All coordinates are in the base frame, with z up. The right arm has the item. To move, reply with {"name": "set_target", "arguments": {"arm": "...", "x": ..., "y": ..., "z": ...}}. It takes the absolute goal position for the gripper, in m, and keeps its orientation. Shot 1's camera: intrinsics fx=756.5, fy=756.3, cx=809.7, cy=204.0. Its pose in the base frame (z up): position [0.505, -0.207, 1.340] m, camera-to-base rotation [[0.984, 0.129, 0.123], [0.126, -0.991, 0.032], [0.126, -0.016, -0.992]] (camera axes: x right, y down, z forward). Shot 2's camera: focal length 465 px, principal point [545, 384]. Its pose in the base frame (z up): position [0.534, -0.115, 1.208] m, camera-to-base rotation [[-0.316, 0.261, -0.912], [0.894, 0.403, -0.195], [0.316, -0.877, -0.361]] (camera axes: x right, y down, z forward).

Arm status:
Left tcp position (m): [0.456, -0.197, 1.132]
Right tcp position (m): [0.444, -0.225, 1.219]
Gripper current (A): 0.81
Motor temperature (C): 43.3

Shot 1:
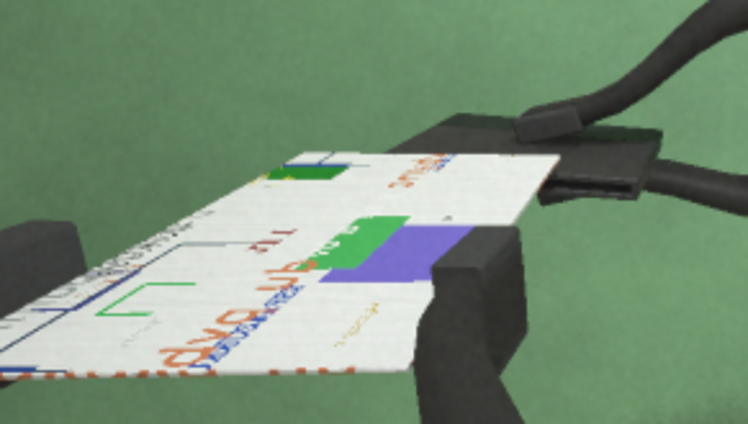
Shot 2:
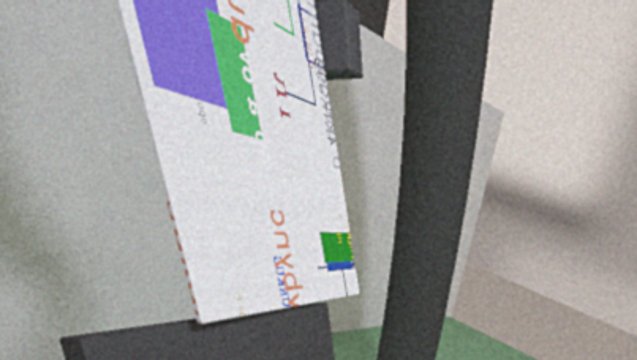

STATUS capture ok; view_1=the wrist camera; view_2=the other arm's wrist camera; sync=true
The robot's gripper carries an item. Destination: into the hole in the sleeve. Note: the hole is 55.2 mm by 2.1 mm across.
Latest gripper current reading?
0.81 A
